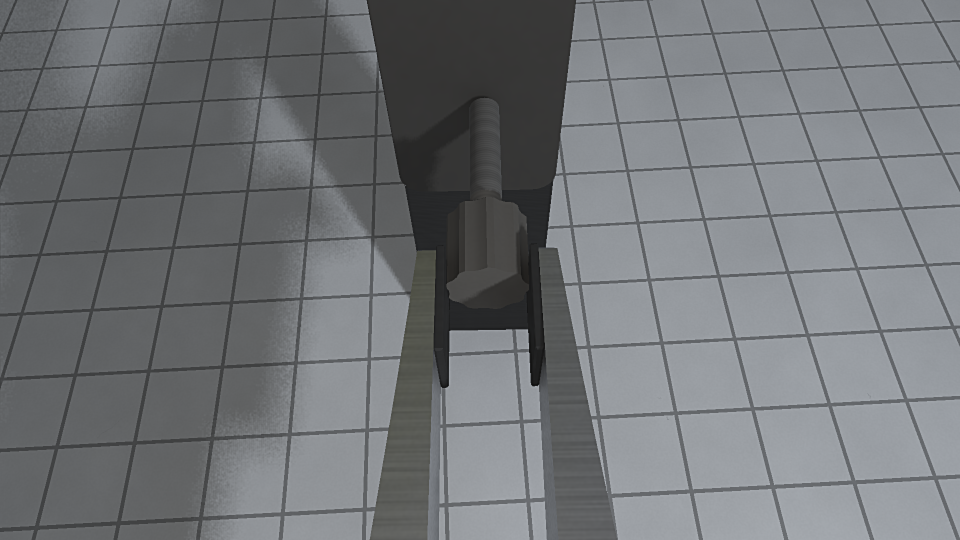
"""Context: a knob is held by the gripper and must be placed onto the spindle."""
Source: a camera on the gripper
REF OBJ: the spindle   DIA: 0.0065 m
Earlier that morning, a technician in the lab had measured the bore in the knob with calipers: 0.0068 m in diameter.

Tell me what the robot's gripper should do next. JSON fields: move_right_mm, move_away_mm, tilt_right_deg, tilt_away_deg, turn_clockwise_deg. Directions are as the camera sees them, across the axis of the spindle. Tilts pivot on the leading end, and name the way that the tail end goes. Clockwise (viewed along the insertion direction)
{"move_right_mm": 0.0, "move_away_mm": 0.0, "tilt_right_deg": 0, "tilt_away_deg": 0, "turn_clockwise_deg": 0}
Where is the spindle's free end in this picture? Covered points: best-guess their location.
[486, 204]
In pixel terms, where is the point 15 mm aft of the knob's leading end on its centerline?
[487, 285]
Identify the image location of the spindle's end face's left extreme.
[476, 204]
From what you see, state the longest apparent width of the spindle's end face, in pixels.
19 px
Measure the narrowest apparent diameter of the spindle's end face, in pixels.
11 px
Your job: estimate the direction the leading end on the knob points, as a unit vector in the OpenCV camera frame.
[-0.01, -0.87, 0.50]
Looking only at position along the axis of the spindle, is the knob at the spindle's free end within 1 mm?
no
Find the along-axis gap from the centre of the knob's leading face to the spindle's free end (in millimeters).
4 mm
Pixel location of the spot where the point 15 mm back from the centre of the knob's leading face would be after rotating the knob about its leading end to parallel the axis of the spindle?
[487, 285]
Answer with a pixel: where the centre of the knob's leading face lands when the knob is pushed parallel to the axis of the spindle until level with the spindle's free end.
[486, 204]
